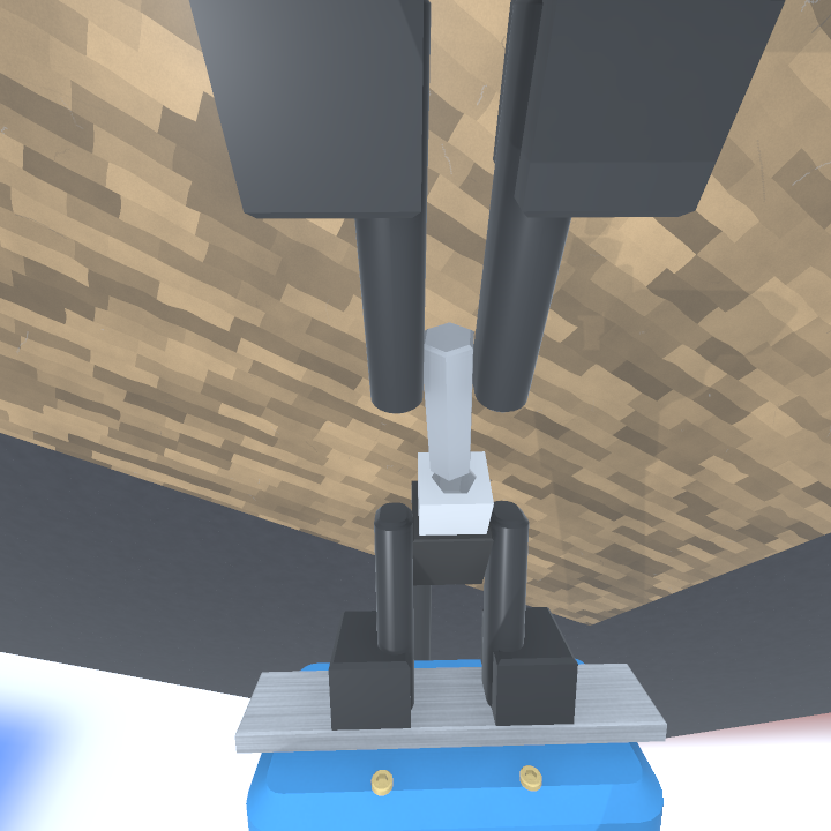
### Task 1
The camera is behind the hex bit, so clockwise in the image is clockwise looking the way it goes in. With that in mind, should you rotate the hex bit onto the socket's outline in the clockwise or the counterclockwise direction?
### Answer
Rotate it in the clockwise direction.

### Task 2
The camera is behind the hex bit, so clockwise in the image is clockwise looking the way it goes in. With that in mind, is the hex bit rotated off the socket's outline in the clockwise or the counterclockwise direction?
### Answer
It's rotated off in the counterclockwise direction.

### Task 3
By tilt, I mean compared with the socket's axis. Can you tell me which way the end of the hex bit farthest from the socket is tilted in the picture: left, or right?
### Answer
Left

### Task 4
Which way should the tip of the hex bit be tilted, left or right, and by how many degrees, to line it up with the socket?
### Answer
Left, 4.2 degrees

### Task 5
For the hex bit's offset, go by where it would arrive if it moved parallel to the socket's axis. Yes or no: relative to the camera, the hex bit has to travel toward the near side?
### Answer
Yes

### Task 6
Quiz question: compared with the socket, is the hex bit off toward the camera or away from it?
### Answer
Away from it

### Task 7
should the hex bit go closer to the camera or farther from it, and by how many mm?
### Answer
closer to the camera, 1.7 mm

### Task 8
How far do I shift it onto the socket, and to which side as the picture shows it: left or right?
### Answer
1.1 mm to the right
